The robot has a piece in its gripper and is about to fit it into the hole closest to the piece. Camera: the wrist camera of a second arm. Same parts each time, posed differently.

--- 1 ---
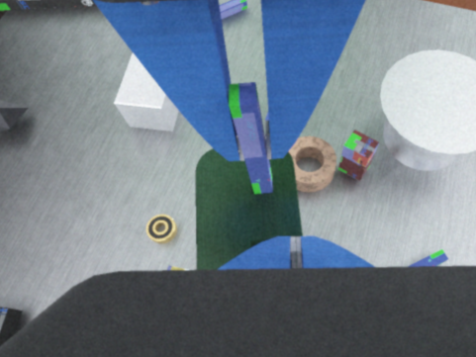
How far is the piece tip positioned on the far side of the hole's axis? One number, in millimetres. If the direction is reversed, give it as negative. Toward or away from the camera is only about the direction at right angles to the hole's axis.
-0.8

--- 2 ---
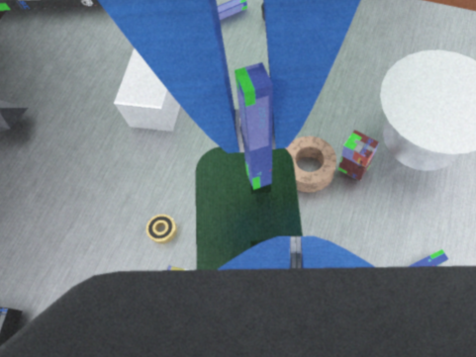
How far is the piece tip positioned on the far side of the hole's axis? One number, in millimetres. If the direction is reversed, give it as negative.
-2.7

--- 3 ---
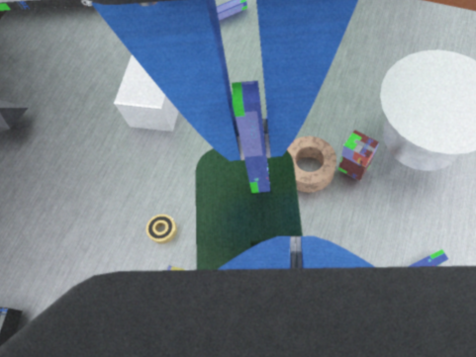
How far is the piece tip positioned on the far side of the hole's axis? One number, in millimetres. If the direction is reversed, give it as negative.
0.0

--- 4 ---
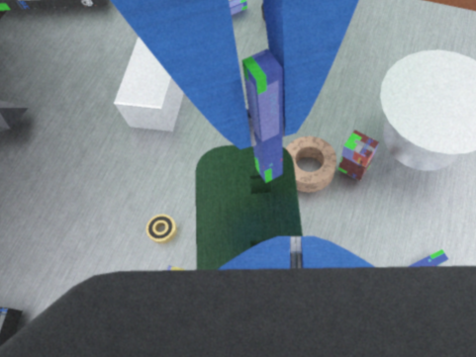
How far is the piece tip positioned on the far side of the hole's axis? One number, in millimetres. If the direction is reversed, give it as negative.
0.2

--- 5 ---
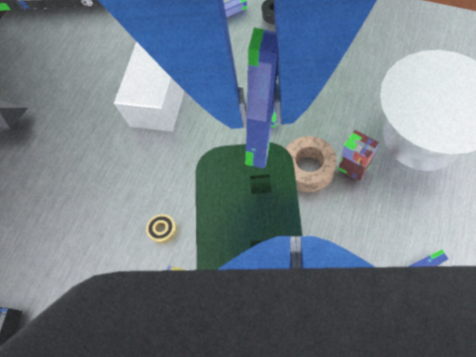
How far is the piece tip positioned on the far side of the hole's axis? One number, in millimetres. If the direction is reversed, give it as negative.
5.9

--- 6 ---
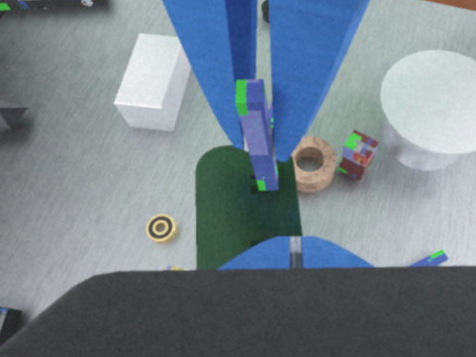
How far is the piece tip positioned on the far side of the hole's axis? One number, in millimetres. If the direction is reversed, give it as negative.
-0.8

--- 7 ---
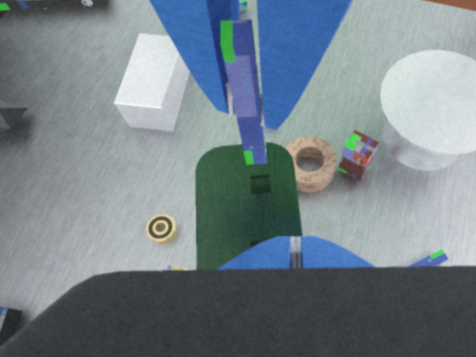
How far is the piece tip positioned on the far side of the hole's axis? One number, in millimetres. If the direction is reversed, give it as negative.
3.9

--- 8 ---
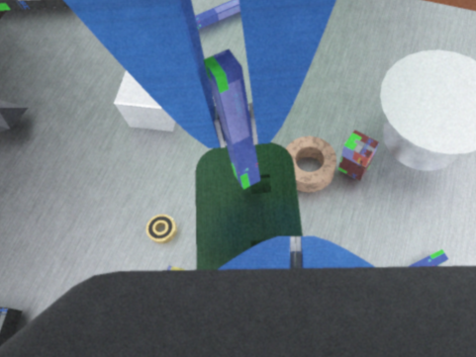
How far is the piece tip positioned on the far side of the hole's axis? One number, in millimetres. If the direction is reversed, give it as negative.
-0.7
